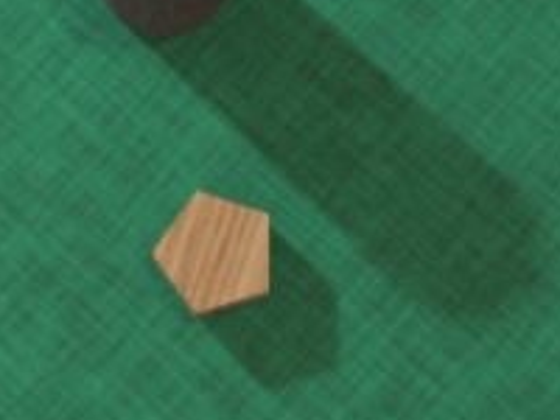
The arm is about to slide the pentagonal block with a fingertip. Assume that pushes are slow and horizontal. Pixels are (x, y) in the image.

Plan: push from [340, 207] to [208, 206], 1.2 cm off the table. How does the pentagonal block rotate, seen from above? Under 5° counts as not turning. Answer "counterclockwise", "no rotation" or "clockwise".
counterclockwise
